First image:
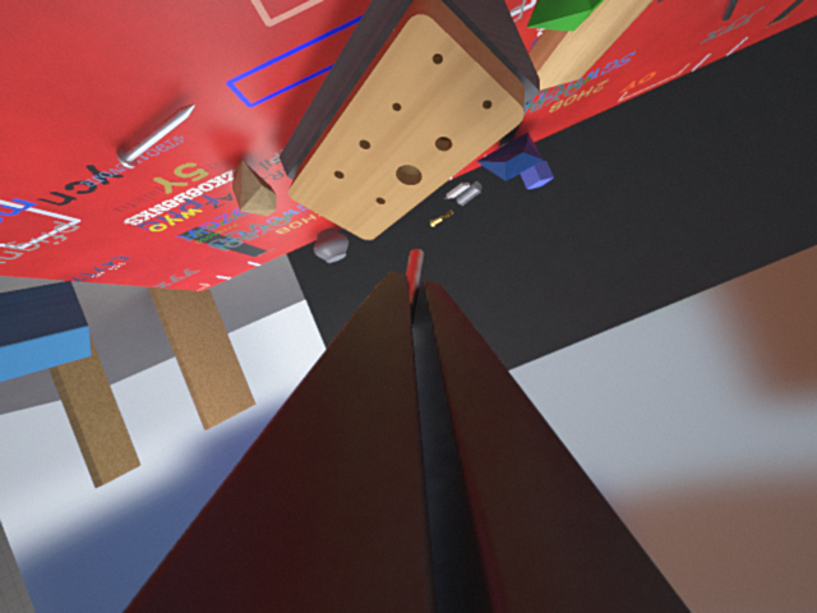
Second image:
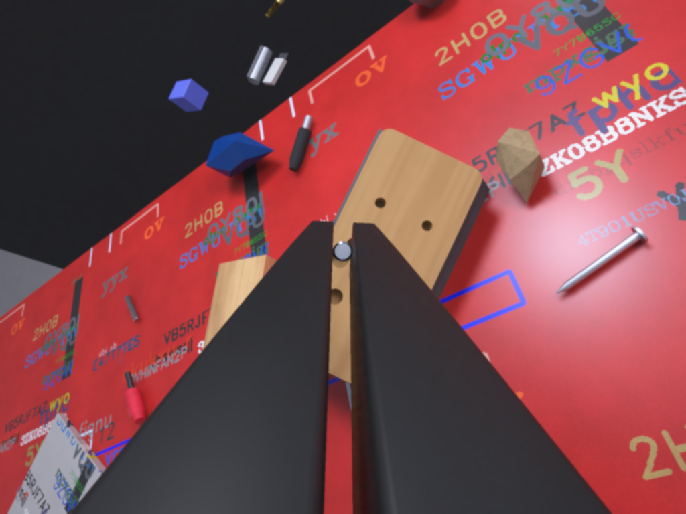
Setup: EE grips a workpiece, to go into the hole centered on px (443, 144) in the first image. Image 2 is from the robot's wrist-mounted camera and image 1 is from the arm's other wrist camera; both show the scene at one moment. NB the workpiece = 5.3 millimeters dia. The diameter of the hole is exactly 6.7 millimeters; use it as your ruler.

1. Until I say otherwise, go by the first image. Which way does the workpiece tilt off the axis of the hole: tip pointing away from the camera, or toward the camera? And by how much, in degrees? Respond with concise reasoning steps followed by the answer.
If it were straight, the workpiece would be seen about 55° from end-on
It's seen about 55° from end-on
Its back end leans 55 - 55 = 0°
So: 0 deg

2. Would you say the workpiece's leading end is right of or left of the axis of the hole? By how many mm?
2.5 mm left

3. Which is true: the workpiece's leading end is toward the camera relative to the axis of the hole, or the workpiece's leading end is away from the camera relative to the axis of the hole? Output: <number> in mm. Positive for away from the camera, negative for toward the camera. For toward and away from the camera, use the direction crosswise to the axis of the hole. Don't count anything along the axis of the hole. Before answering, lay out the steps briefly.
Tip at (417, 252), hole at (443, 144)
Gap along the axis ≈ 42.7 mm
Pushed straight in, it lands at (433, 166)
Its miss has a component of 24.2 px away from the camera
Scale that way ≈ 2.06 px/mm
Offset = 24.2 / 2.06 = 11.7 mm
So: +11.7

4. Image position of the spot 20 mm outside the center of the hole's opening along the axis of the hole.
(437, 182)

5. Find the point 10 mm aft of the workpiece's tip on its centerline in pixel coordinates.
(413, 276)

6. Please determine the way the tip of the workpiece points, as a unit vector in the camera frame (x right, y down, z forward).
[0.16, -0.88, 0.45]

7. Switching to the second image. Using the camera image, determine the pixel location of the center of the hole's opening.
(335, 296)

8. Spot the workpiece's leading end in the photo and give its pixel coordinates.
(340, 260)

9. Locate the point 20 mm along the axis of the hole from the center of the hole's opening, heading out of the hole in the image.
(335, 296)

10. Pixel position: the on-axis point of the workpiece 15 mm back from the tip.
(341, 256)

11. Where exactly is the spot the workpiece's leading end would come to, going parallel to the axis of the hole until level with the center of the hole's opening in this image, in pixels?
(337, 267)

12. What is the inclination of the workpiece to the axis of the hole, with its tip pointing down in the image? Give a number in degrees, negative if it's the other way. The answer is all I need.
0
